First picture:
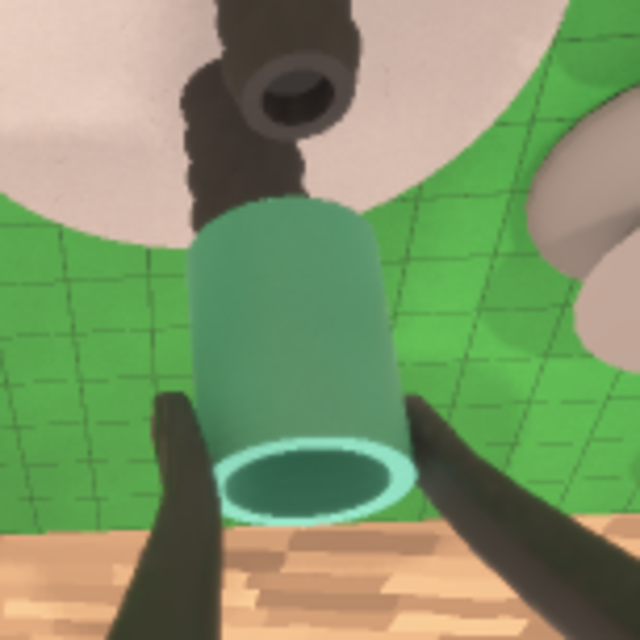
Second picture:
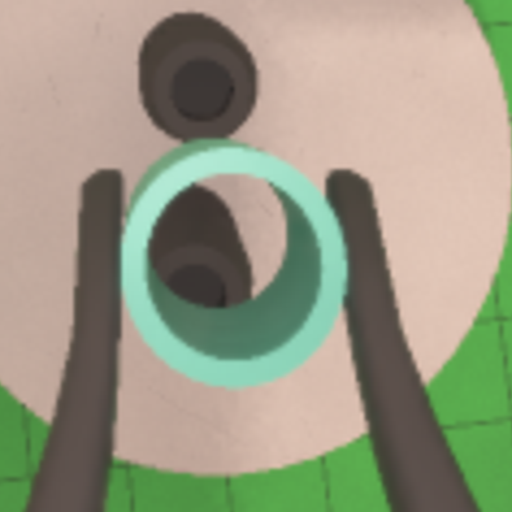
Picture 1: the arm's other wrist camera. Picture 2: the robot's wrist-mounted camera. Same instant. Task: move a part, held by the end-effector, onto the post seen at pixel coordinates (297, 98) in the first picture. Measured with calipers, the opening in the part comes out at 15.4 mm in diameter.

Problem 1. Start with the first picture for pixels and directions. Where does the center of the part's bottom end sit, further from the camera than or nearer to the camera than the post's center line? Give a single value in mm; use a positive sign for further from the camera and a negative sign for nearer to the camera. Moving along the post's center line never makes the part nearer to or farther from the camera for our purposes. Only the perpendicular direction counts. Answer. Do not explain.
9
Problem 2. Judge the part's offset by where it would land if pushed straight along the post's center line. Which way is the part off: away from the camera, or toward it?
away
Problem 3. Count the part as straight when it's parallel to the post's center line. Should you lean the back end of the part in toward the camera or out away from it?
toward
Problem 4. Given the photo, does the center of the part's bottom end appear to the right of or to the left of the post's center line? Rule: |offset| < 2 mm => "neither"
Left
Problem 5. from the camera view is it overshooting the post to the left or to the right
to the left
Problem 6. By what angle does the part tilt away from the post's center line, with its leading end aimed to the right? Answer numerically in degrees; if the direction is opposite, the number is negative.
1
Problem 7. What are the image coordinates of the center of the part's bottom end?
(279,253)
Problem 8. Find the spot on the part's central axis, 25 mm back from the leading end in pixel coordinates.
(304,470)
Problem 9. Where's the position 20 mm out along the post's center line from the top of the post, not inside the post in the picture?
(322,236)
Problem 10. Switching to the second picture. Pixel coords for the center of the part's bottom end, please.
(215,232)
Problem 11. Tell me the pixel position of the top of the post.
(195,296)
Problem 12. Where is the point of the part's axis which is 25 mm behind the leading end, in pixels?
(232,262)
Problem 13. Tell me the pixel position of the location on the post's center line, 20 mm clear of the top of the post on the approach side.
(205,354)
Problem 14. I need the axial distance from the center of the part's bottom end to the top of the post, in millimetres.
13 mm
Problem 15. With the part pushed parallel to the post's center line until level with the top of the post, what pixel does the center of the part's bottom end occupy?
(208,206)
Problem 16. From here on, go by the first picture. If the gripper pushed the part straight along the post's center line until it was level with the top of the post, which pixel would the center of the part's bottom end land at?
(267,171)
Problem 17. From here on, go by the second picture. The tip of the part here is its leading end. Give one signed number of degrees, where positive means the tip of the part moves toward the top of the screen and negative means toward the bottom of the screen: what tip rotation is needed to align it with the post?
7
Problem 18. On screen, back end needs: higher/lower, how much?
Lower, 7°
